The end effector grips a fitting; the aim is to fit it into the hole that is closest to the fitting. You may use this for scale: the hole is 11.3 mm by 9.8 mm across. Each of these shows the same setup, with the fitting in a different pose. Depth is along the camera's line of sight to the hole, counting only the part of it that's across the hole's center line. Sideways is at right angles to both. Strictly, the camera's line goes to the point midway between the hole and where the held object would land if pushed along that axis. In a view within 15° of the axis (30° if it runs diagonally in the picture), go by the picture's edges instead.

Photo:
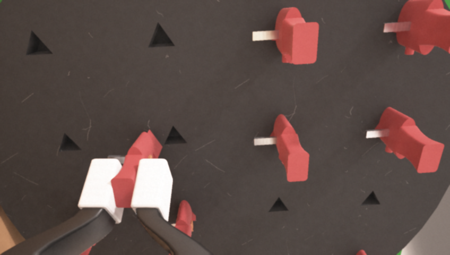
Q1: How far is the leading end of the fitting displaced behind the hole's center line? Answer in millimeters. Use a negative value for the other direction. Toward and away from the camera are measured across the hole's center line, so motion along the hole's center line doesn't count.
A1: +4.9
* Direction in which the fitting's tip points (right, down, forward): [0.00, -0.41, 0.91]

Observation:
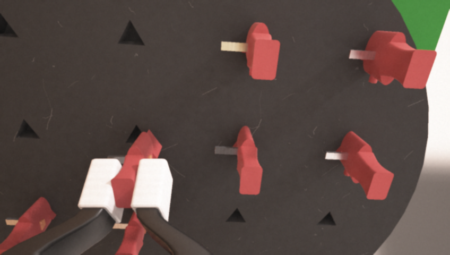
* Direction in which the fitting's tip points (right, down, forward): [-0.01, -0.41, 0.91]

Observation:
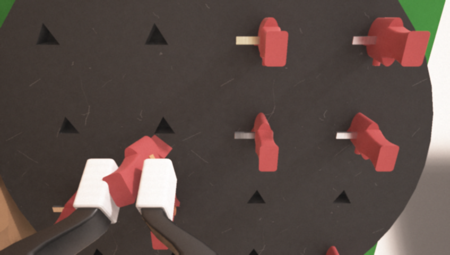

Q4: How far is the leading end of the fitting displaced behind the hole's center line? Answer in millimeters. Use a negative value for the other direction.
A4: +0.9
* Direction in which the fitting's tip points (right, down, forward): [0.15, -0.32, 0.94]

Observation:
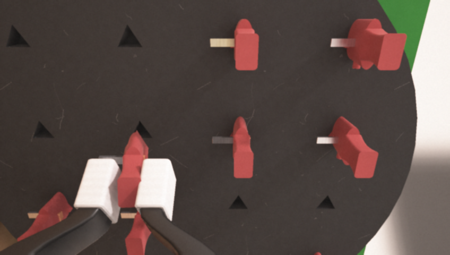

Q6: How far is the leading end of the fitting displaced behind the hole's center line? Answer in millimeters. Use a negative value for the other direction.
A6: -1.5
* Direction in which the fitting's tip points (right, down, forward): [-0.21, -0.40, 0.90]

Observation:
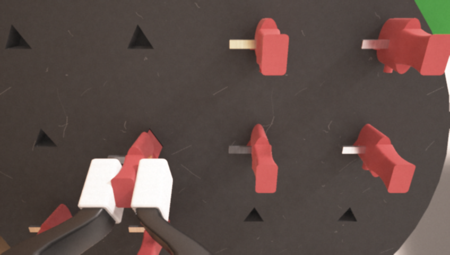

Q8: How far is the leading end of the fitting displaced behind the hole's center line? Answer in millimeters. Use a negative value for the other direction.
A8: 0.0
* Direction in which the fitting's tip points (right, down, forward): [0.00, -0.41, 0.91]
